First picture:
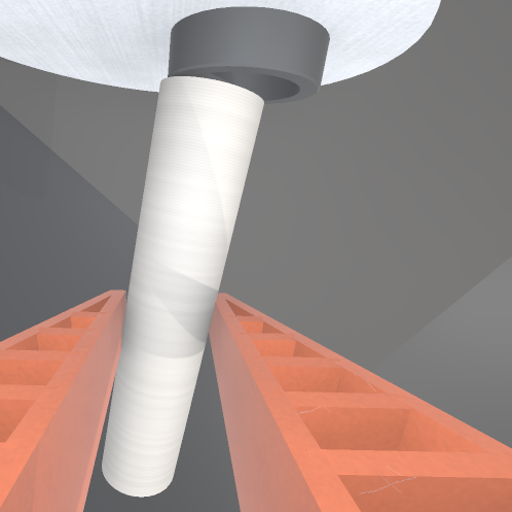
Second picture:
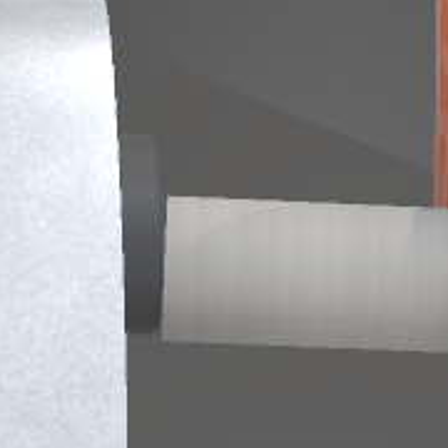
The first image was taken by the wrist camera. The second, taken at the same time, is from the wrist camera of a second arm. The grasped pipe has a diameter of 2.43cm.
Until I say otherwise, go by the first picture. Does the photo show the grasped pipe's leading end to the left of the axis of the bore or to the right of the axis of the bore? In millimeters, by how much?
Left, 6 mm
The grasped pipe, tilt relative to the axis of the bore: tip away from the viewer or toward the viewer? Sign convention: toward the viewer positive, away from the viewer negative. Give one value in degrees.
-1
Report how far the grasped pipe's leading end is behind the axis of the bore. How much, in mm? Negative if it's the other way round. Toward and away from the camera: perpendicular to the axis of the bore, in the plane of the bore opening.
1
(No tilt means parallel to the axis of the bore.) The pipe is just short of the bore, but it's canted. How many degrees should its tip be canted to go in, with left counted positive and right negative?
+6°
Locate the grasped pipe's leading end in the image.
[212, 94]
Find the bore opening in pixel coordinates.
[241, 88]
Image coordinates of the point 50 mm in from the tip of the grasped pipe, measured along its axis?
[171, 297]
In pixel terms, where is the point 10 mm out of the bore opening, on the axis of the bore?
[234, 137]
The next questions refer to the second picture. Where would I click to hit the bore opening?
[154, 235]
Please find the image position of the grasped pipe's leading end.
[164, 268]
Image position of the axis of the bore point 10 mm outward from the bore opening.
[213, 234]
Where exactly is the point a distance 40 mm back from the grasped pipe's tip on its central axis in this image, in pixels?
[402, 278]
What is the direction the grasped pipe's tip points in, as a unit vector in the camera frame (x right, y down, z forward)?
[-1.00, -0.04, -0.05]
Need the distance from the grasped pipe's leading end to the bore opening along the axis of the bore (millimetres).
1 mm
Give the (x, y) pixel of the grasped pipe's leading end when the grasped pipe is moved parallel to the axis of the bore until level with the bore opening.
[156, 269]
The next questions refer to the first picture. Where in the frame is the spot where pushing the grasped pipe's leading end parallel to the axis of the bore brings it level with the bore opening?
[212, 87]
